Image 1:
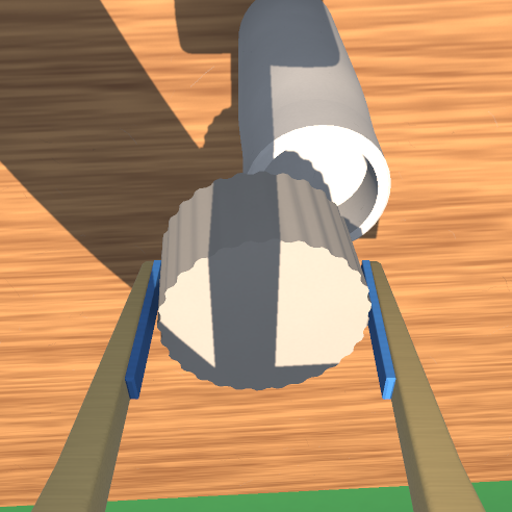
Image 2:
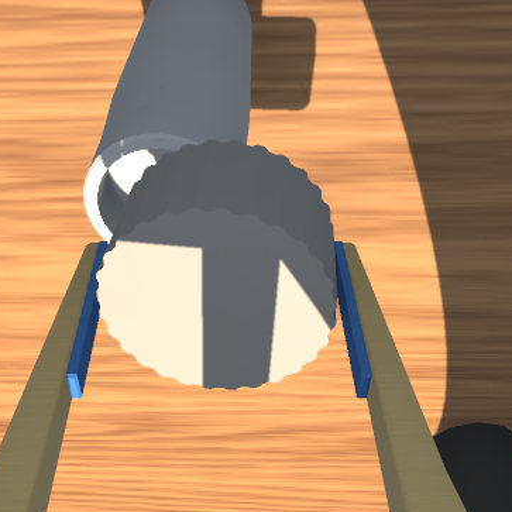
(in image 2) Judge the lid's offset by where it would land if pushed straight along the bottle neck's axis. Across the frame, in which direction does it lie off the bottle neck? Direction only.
right

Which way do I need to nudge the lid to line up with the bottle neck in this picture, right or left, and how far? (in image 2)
Left, 17.4 mm

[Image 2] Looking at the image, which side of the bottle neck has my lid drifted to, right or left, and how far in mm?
Right, 17.4 mm

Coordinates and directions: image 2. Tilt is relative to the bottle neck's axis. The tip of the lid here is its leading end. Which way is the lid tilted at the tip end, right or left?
Right

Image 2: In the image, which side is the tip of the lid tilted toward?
Right

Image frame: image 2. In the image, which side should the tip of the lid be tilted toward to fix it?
Left

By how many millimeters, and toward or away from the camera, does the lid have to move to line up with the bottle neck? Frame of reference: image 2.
8.2 mm away from the camera.
